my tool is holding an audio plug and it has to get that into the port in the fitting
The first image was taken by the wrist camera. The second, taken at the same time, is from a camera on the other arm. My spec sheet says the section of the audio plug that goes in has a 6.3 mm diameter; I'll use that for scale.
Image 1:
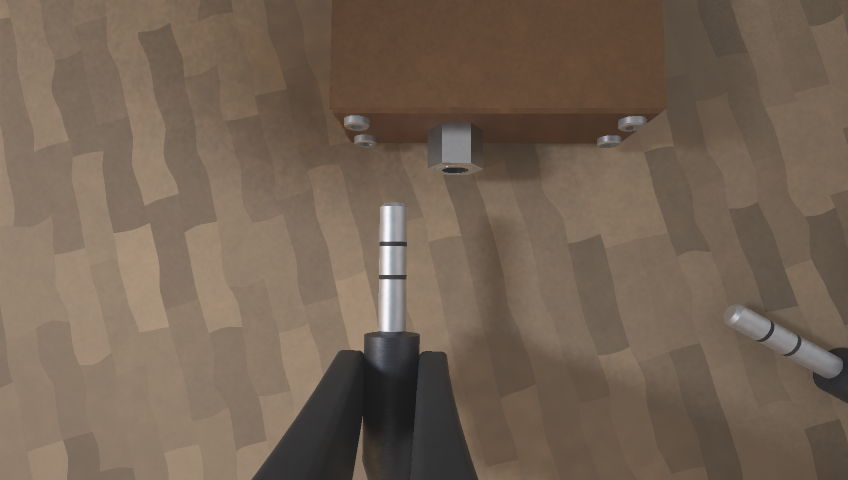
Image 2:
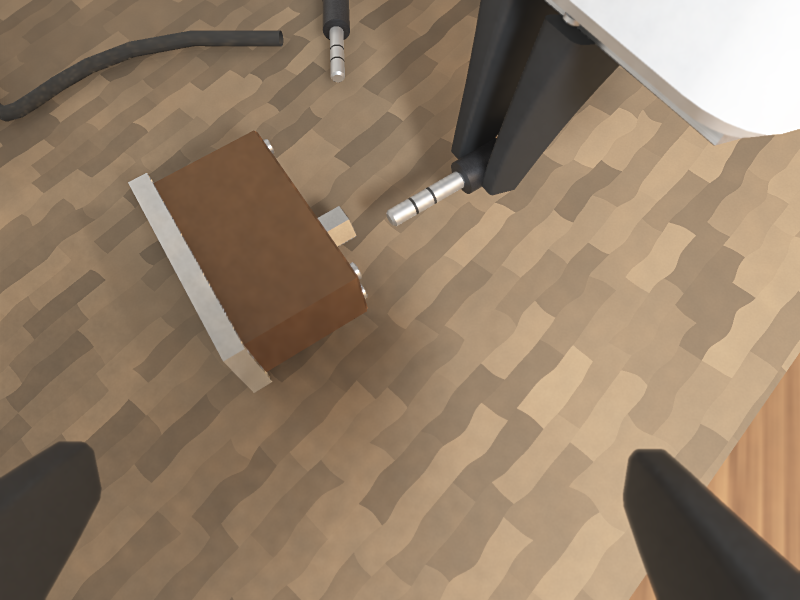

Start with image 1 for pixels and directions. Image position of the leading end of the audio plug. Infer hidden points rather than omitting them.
(393, 203)
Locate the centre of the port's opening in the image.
(455, 170)
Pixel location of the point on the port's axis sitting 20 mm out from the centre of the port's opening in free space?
(454, 248)
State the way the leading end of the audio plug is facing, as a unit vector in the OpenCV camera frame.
[0.01, -1.00, 0.08]
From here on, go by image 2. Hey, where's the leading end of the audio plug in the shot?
(389, 219)
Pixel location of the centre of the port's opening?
(347, 221)
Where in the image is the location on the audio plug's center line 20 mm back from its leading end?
(437, 191)
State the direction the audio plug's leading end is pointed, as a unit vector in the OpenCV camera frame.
[-0.84, 0.51, -0.18]
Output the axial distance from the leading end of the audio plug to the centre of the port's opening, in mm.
10.4
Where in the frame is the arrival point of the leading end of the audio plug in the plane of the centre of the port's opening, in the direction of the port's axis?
(364, 234)
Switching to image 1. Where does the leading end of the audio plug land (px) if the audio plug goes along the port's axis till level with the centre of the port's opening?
(394, 159)
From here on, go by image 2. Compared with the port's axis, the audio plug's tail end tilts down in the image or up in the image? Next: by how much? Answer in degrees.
0°
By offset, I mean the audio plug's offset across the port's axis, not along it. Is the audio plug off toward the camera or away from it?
toward
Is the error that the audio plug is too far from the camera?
No
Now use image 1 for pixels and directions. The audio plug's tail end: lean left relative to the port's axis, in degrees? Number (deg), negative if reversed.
0
